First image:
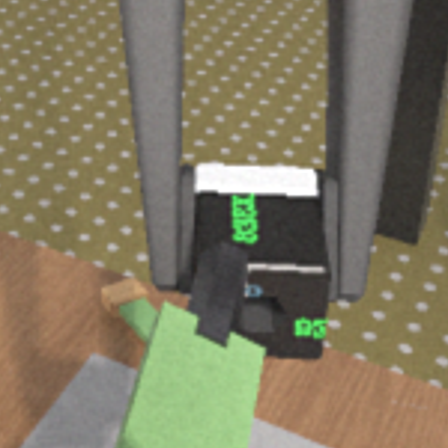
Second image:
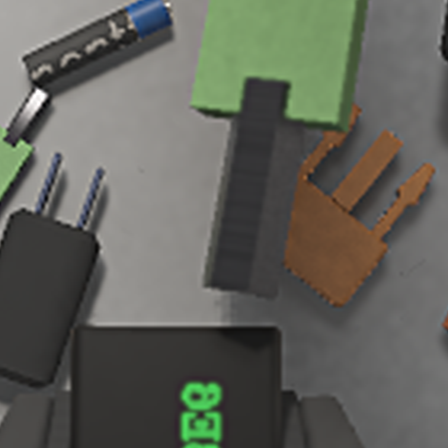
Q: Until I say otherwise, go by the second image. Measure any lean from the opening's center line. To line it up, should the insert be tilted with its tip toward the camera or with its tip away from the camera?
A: Tilt it 4° with its tip toward the camera.

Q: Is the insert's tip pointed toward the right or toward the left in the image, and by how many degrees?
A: Toward the left, 10°

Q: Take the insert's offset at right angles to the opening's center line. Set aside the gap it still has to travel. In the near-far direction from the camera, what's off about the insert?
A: It's too near the camera.

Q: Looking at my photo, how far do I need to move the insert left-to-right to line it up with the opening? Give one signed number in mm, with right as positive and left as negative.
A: -6 mm

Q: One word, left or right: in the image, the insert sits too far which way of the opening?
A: right
